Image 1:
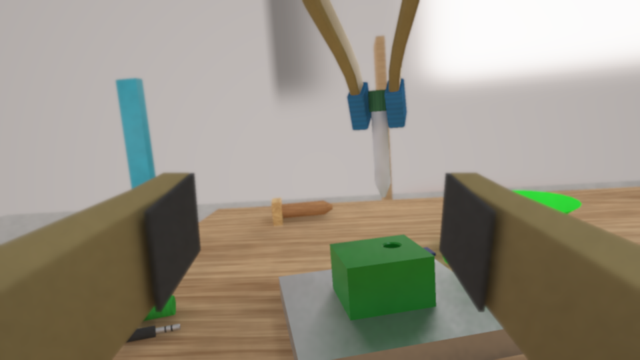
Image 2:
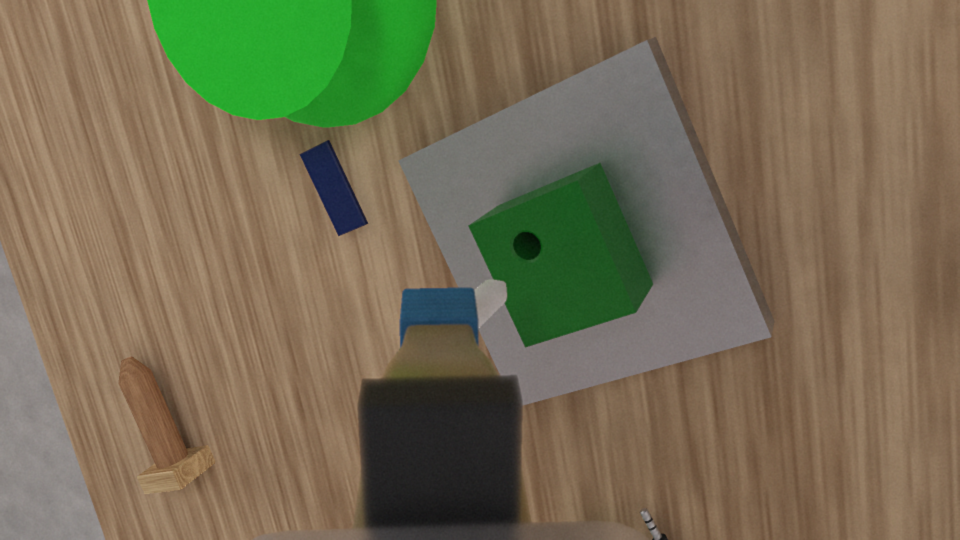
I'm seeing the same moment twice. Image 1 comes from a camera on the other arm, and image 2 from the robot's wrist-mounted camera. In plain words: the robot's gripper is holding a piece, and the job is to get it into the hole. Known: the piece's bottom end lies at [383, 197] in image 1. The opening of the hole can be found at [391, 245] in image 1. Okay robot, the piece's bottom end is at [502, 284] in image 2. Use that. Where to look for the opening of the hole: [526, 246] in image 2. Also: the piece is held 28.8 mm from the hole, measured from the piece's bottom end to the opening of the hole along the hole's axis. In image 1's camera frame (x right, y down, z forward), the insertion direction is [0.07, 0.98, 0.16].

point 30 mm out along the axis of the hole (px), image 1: [389, 193]
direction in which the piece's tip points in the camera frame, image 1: [0.07, 0.98, 0.16]
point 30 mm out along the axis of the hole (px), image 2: [492, 275]
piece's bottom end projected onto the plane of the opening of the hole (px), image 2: [533, 255]
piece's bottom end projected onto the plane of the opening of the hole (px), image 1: [386, 246]
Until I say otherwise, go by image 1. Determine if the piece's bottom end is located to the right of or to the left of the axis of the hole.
left
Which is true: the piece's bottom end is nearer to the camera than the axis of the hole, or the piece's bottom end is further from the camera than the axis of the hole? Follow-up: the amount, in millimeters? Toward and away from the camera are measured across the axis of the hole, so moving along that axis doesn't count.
2.4 mm nearer
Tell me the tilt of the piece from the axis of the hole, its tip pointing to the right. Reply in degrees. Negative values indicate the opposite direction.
0
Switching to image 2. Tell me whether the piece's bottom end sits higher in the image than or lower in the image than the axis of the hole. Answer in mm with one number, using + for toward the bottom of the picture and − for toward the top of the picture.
2.9
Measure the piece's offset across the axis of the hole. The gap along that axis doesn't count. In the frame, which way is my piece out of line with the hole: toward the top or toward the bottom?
bottom
